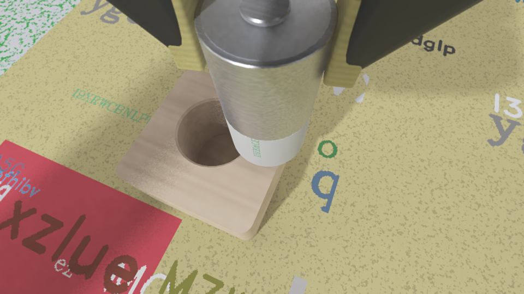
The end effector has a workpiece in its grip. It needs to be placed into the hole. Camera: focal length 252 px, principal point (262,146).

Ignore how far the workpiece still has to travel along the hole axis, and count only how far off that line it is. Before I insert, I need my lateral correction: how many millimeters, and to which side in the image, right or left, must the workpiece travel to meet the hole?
19.4 mm, left
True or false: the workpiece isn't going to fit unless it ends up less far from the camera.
False
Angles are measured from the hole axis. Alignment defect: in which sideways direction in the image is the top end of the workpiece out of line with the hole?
Left
